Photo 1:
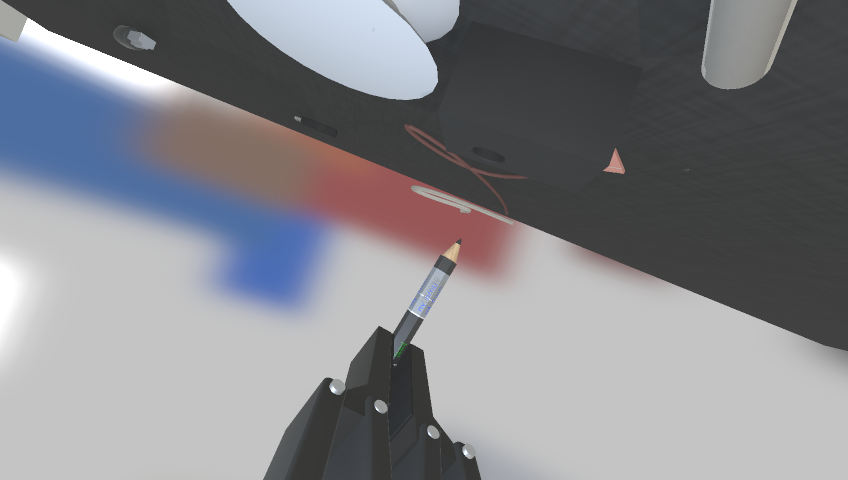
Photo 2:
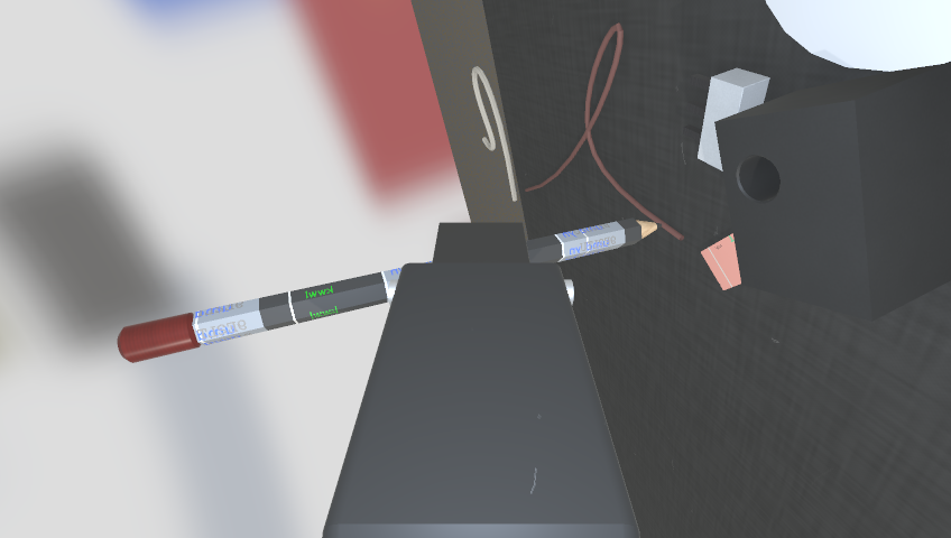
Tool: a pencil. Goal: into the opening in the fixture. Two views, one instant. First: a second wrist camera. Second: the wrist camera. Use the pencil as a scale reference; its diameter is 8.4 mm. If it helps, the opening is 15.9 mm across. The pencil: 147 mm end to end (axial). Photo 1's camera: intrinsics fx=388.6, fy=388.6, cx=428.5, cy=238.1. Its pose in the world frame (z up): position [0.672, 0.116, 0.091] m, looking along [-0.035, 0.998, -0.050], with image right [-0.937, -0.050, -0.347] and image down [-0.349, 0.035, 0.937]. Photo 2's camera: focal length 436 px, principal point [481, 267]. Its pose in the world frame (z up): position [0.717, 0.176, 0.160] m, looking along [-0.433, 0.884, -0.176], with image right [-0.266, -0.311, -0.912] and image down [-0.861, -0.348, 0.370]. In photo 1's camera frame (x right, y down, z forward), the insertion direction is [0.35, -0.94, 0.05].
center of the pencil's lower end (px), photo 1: [460, 239]
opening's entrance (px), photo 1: [488, 155]
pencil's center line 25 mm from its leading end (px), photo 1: [431, 287]
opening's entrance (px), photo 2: [757, 179]
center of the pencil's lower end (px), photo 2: [661, 224]
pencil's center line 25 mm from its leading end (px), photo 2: [594, 239]
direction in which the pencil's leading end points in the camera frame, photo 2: [0.93, -0.21, 0.29]
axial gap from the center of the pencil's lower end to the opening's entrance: 39.5 mm
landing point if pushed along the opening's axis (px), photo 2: [759, 183]
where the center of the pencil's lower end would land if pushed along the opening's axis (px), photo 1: [491, 156]
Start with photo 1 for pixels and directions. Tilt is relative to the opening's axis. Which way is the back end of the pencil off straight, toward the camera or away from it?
Toward the camera, by 4°.
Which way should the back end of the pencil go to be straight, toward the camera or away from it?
Away from the camera, by 4°.
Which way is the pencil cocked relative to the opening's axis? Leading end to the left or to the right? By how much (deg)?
11° right
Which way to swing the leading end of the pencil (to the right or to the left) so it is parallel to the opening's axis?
left
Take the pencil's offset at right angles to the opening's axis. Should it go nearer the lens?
No
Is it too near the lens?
Yes
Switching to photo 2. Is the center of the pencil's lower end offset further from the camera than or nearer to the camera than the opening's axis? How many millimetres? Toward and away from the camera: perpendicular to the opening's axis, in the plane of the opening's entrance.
0.2 mm nearer
